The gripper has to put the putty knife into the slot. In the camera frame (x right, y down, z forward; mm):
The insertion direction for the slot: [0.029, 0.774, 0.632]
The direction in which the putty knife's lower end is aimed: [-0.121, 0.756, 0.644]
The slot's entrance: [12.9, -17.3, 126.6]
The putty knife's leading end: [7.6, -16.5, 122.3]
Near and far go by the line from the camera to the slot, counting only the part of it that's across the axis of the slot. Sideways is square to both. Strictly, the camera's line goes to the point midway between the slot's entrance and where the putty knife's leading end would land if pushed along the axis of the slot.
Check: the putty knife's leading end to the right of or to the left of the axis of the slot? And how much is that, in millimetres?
5 mm left

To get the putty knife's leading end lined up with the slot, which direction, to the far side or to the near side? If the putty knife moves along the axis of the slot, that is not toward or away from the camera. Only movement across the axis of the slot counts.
far side

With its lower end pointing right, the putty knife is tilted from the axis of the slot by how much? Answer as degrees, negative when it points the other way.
-9
